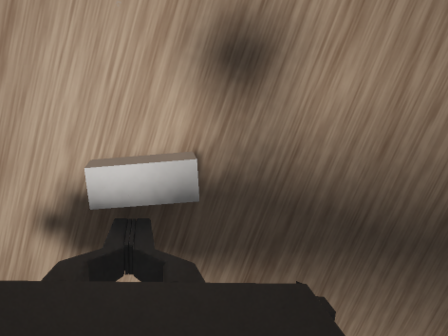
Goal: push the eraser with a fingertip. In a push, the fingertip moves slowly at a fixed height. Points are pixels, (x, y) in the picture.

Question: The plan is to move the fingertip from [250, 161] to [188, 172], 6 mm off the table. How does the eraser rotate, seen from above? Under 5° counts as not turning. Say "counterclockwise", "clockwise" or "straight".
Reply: straight

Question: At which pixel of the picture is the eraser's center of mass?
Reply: [142, 179]
